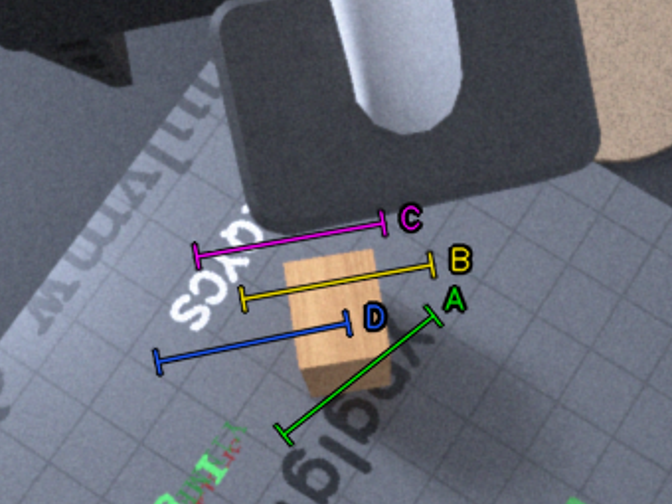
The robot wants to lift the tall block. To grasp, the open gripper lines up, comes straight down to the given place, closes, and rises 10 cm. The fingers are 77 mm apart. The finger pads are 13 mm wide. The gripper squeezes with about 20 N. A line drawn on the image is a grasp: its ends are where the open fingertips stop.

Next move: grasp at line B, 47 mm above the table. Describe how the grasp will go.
It's held firmly, and lifts cleanly.
